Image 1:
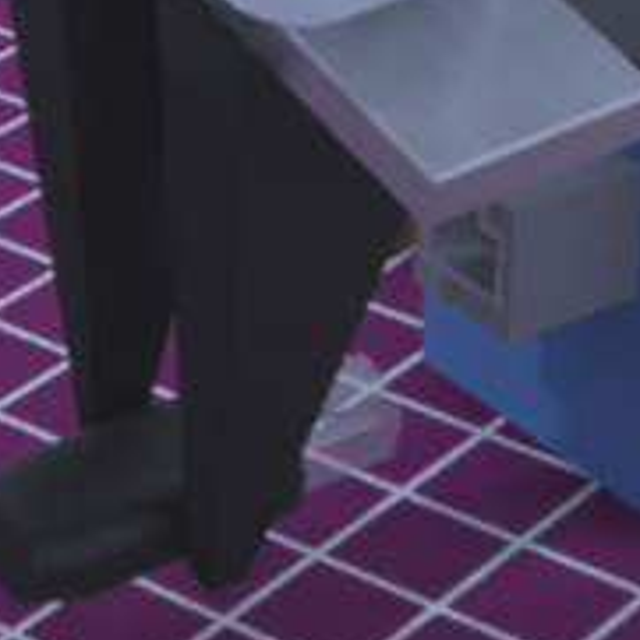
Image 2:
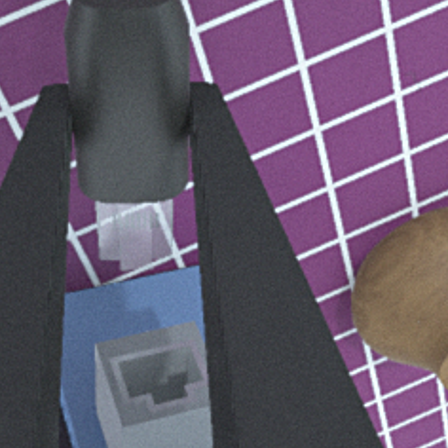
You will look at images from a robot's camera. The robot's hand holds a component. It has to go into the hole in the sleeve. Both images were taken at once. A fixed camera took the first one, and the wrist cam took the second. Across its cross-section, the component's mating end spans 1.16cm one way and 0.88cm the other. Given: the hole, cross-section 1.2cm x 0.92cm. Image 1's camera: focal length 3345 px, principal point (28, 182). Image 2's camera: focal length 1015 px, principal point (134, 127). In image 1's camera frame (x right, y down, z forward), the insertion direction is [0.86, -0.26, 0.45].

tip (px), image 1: (368, 401)
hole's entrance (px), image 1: (462, 246)
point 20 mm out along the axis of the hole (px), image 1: (314, 297)
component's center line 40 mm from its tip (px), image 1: (71, 519)
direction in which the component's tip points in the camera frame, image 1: [0.83, -0.28, 0.48]
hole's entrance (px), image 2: (160, 371)
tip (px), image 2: (136, 245)
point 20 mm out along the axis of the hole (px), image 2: (164, 286)
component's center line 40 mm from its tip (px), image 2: (127, 43)
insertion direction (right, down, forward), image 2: [-0.01, 0.77, 0.63]
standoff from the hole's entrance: 12.0 mm
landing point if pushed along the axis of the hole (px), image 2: (135, 294)
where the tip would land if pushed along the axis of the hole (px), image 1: (454, 370)
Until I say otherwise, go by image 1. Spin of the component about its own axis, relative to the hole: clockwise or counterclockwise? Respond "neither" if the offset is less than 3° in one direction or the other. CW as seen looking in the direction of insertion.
clockwise
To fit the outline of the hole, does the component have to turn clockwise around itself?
no
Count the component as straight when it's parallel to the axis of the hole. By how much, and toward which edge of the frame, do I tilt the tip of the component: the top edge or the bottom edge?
2° toward the bottom edge
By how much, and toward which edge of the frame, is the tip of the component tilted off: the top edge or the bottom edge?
2° toward the top edge
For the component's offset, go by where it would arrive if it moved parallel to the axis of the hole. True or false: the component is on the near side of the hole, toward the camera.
False
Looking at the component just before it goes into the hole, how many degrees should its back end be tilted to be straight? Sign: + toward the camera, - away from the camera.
-2°
